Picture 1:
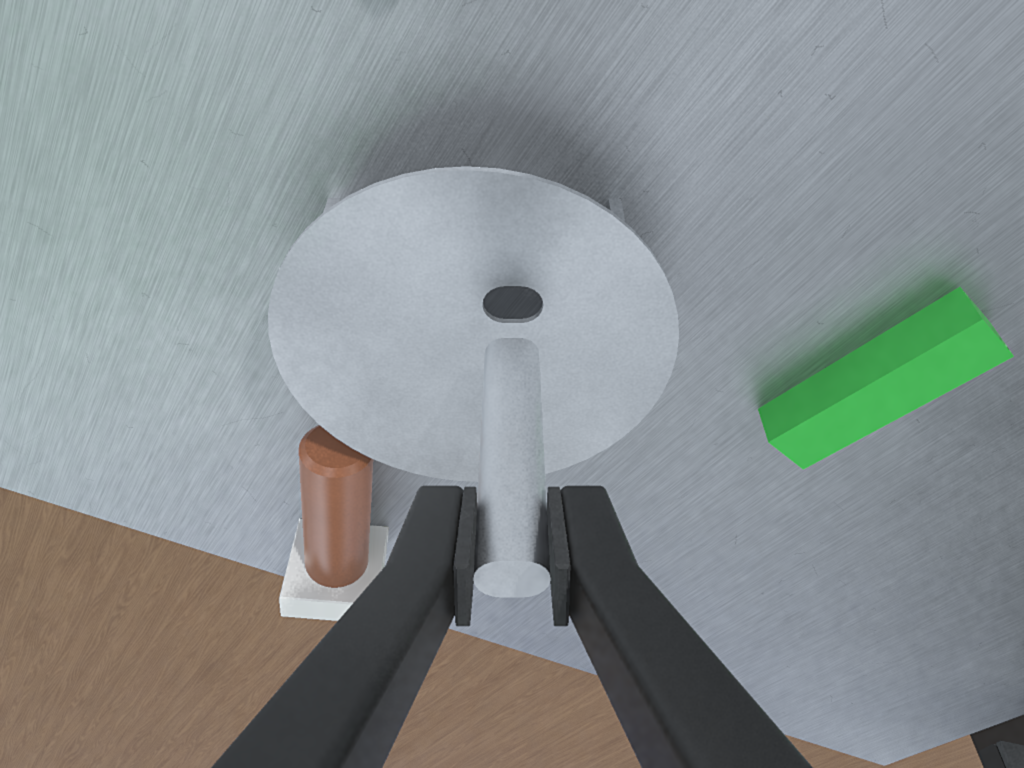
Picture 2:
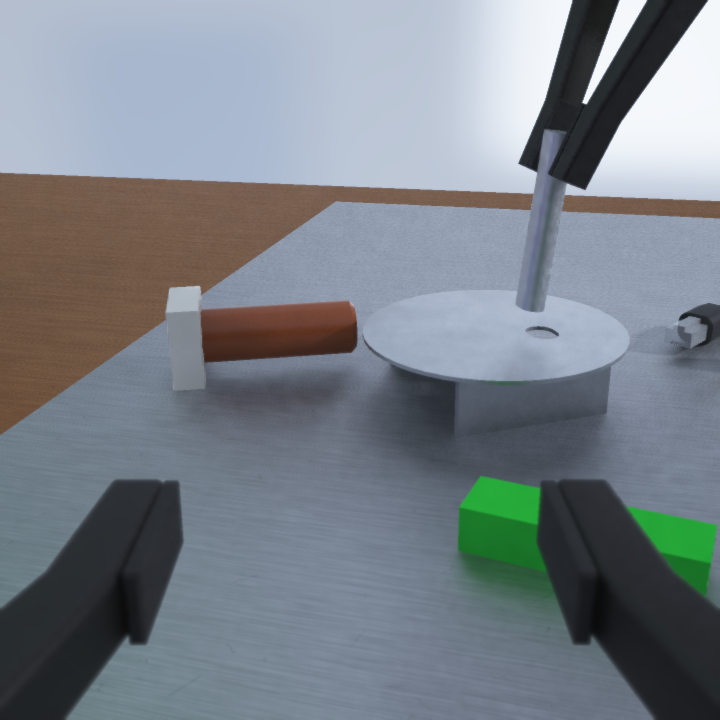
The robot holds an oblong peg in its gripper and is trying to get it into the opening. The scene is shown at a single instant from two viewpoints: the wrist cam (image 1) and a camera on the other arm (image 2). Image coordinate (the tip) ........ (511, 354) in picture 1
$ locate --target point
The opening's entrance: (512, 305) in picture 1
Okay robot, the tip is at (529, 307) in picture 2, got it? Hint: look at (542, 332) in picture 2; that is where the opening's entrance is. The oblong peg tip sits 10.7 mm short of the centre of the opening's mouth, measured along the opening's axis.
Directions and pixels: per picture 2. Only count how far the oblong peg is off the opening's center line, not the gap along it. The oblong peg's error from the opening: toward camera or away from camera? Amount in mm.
Toward camera, 2.7 mm.
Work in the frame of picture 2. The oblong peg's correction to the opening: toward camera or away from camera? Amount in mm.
Away from camera, 2.7 mm.
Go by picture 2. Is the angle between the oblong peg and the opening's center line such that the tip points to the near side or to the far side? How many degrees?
3 deg to the near side
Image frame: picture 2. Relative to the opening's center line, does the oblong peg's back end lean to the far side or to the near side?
Far side
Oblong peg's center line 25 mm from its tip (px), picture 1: (511, 425)
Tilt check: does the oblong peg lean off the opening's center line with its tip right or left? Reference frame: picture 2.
Left
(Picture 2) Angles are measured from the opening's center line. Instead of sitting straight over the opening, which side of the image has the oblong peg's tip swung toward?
Left
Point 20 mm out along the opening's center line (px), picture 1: (512, 363)
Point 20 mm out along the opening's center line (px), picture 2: (545, 281)
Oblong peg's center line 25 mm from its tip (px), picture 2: (540, 241)
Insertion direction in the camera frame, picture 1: [0.00, -0.70, 0.72]
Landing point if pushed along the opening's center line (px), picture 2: (527, 334)
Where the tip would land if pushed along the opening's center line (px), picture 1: (512, 324)
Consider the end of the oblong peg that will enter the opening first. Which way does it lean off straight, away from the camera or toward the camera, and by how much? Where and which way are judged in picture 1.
Away from the camera, 7°
